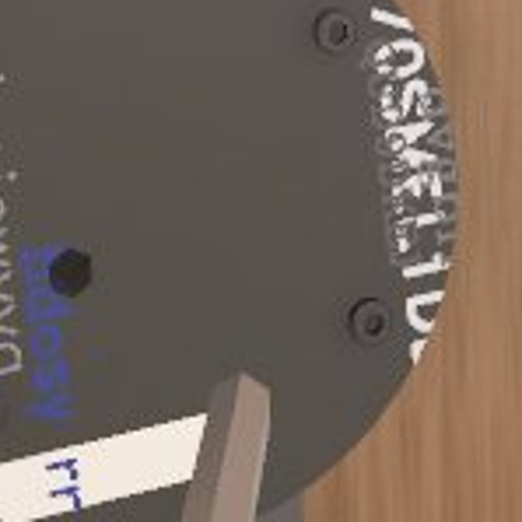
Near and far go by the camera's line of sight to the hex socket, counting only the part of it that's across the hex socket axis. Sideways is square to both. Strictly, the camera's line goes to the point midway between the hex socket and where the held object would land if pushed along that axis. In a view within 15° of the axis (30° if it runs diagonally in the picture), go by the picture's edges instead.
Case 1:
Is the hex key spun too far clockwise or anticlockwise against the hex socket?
clockwise

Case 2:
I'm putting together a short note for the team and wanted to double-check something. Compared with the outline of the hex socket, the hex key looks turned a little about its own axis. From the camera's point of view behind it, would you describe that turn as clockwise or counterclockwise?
Clockwise

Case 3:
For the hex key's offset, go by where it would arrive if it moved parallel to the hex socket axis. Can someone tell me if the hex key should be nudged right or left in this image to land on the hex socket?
It should be nudged left.

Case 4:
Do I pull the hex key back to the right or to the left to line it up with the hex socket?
left

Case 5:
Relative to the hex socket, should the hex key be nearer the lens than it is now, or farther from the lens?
Farther

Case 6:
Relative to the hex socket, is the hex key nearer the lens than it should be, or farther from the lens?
Nearer

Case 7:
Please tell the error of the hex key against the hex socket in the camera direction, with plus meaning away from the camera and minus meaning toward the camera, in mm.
-8 mm

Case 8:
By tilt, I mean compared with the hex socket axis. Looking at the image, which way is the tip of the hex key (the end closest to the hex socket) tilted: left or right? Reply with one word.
right

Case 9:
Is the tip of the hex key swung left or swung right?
It's swung right.
